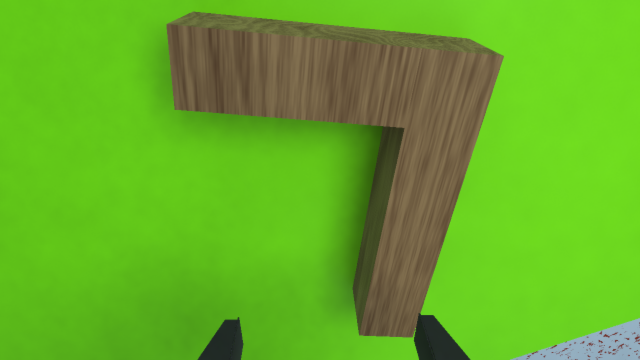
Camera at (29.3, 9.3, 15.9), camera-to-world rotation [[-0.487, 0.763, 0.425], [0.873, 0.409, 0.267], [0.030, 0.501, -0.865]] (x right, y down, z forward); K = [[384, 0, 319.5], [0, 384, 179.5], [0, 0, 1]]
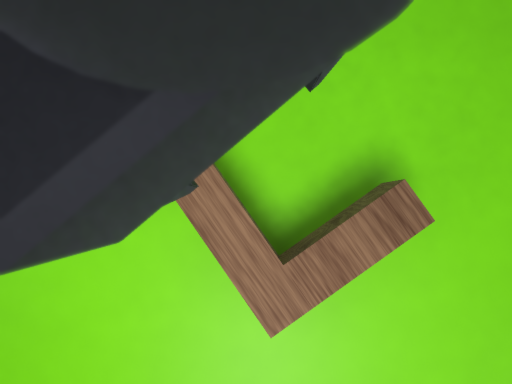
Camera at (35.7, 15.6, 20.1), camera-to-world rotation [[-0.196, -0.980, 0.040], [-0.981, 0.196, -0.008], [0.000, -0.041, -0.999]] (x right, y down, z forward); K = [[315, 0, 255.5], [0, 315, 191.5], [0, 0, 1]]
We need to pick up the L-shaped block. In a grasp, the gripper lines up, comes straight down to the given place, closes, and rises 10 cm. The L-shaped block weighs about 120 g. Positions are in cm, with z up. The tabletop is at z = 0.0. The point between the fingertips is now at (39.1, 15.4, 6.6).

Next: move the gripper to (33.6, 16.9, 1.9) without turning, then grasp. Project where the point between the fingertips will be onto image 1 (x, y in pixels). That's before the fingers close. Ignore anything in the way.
(420, 163)

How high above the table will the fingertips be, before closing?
1.9 cm

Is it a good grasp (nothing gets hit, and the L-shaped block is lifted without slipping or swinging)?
Yes
